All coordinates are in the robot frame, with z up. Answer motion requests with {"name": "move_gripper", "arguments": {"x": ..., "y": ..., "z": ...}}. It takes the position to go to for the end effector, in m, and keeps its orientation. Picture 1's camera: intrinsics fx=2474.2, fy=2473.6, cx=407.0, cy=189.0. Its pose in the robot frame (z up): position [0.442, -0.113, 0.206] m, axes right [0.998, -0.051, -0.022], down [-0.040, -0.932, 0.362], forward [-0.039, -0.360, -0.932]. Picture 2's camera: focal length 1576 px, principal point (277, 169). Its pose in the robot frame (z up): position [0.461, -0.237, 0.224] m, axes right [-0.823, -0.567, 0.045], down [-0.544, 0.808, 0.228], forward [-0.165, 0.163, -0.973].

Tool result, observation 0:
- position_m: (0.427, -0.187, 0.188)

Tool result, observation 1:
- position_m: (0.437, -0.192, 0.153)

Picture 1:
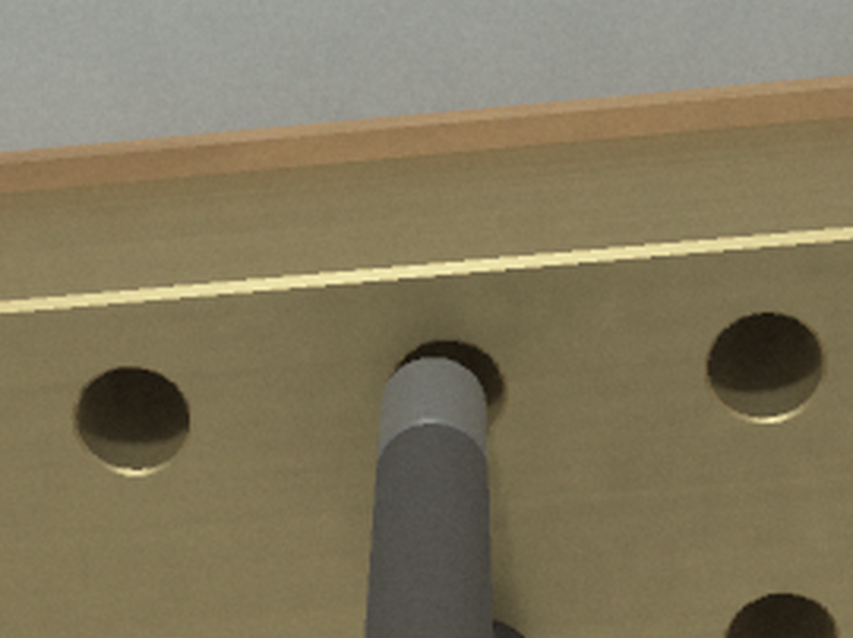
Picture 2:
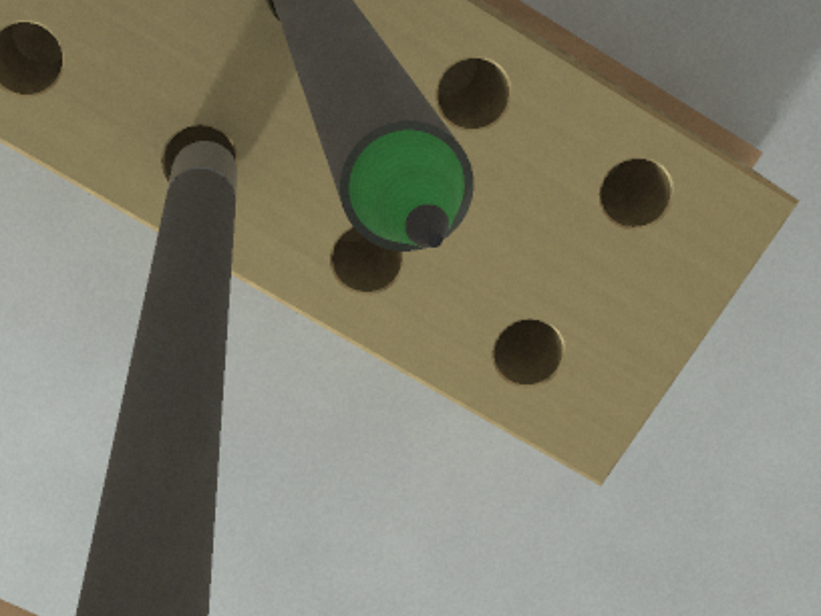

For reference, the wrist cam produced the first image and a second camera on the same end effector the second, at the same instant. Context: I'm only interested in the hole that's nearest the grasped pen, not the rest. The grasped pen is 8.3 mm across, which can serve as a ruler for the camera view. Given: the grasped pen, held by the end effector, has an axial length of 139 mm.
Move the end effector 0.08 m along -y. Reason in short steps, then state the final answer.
Now at (0.437, -0.192, 0.153)
Move by (0.000, -0.080, 0.000)
x: 0.437 + 0.000 = 0.437
y: -0.192 - 0.080 = -0.272
z: 0.153 + 0.000 = 0.153
So: {"name": "move_gripper", "arguments": {"x": 0.437, "y": -0.272, "z": 0.153}}
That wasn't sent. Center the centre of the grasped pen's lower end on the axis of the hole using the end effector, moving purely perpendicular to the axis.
{"name": "move_gripper", "arguments": {"x": 0.438, "y": -0.192, "z": 0.153}}
